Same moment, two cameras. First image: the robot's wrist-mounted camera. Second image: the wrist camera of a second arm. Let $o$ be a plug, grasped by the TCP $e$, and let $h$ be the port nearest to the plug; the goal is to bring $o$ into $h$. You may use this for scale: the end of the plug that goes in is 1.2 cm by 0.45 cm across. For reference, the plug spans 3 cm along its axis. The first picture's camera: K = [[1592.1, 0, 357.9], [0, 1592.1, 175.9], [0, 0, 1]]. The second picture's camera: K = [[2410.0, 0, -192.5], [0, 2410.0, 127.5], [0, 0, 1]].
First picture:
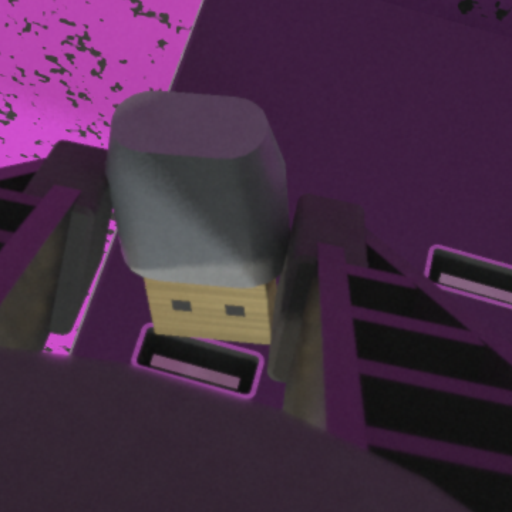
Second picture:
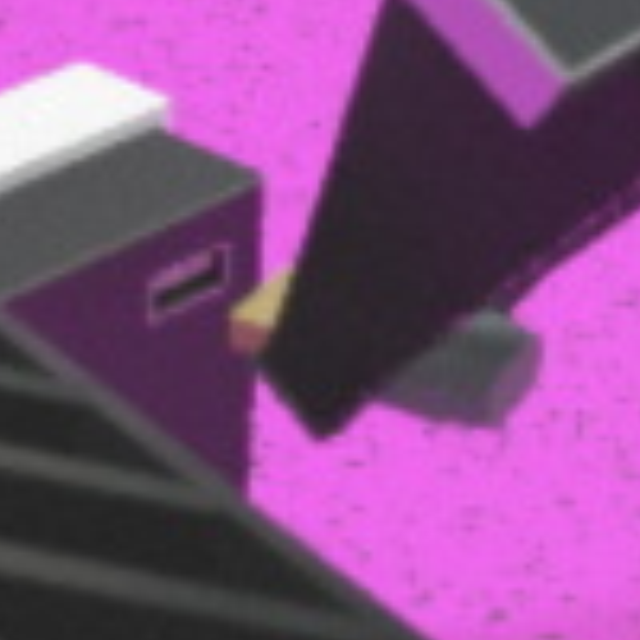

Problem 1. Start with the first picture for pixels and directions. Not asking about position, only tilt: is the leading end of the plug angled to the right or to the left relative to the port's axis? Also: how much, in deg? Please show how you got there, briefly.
Leading end at [217, 321]
30 mm back along its center line: [189, 126]
If it were straight, that would be at [263, 132]
The difference has a component of 73.5 px to the left
At about 11.59 px/mm, that's 73.5 / 11.59 = 6.3 mm
Its back end leans asin(6.3 / 30) = 12° that way, so its leading end points to the right
So: right, 12°
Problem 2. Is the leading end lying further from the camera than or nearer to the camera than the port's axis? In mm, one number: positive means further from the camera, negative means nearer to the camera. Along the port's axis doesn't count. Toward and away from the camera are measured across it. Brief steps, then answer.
The first picture: leading end at [217, 321], port at [198, 360]
The second picture: leading end at [257, 306], port at [188, 282]
Let g be the gap along the axis, d the offset away from the first picture's camera, and s the offset to the right in the first picture
s ≈ 0.9 mm
In the first picture it looks 4.2 mm out along the axis: 0.54 g + 0.84 d = 4.2
In the second picture it looks 7.8 mm out along the axis: 0.81 g + 0.38 d - 0.45 s = 7.8
Solving: g = 11.1 mm, d = -2.2 mm
So: -2.2
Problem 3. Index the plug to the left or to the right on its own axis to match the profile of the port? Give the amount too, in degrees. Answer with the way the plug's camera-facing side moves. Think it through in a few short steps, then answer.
Across its leading end, its midline runs from [158, 316] to [275, 327]
Matched to the port, that would run from [159, 312] to [274, 331]
So it's rolled about 4° to the right
So: left, 4°
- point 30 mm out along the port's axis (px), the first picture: [238, 189]
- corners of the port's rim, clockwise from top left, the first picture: [147, 325], [260, 357], [249, 396], [134, 364]
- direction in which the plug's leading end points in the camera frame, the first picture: [0.01, 0.63, 0.77]
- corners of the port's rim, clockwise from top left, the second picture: [150, 281], [227, 245], [225, 284], [149, 321]
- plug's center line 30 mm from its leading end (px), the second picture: [513, 381]
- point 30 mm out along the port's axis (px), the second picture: [397, 385]
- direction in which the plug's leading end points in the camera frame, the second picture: [-0.77, -0.21, 0.60]
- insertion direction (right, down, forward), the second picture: [-0.63, -0.32, 0.71]
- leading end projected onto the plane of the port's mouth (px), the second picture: [182, 269]
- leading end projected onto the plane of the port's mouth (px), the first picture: [202, 379]
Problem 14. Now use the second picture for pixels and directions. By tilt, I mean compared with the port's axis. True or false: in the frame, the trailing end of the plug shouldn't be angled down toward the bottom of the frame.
False
